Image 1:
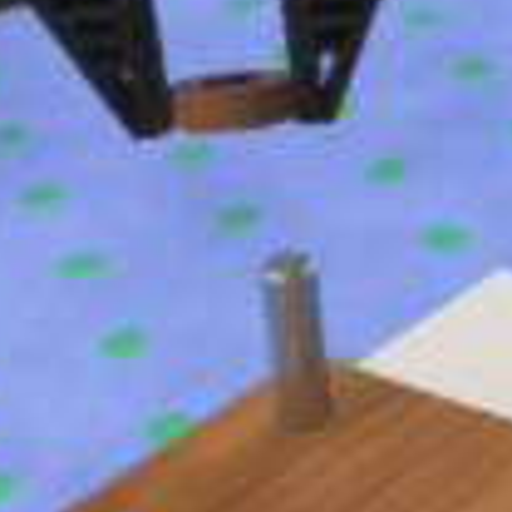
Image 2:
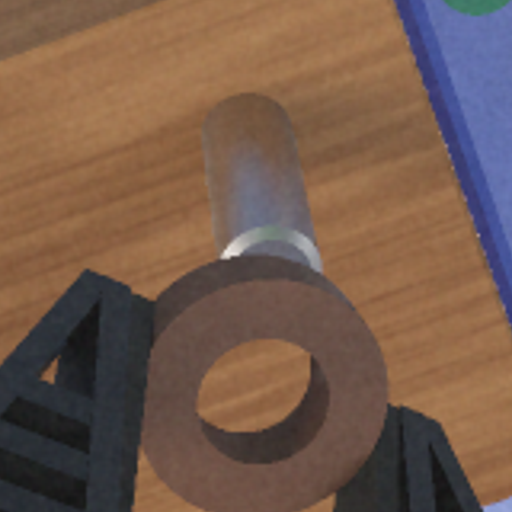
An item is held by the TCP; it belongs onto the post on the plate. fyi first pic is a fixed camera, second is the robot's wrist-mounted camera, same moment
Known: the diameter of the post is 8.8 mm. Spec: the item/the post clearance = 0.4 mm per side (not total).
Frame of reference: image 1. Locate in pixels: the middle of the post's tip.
[287, 262]

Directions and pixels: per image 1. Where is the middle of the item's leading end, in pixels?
[234, 121]

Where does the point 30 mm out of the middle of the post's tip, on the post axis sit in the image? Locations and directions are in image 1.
[267, 78]

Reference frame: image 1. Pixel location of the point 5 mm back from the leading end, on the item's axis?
[231, 88]

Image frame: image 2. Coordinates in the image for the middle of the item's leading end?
[247, 372]

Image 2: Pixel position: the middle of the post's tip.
[271, 276]

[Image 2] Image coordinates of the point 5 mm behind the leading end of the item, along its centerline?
[260, 396]

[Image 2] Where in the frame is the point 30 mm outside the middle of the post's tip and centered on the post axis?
[307, 485]

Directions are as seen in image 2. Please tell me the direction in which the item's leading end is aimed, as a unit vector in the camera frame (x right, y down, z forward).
[-0.25, -0.38, 0.89]

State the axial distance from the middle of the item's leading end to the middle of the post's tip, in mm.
22.5 mm

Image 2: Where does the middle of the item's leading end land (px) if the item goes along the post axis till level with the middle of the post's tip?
[226, 224]

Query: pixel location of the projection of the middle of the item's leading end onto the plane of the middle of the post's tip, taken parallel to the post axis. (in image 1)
[250, 257]

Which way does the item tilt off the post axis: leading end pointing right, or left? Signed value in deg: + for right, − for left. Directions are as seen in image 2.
-8

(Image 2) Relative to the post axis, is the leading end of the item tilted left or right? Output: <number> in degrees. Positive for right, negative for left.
-8

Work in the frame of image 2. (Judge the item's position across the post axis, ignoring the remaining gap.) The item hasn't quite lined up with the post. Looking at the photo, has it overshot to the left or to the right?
It has overshot to the left.

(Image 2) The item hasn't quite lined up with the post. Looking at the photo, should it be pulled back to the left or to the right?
It should be pulled back to the right.

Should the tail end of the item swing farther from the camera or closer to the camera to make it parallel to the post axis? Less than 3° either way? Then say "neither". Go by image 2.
Farther

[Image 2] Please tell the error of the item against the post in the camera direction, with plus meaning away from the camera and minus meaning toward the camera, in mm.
-5.6 mm

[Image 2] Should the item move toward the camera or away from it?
away
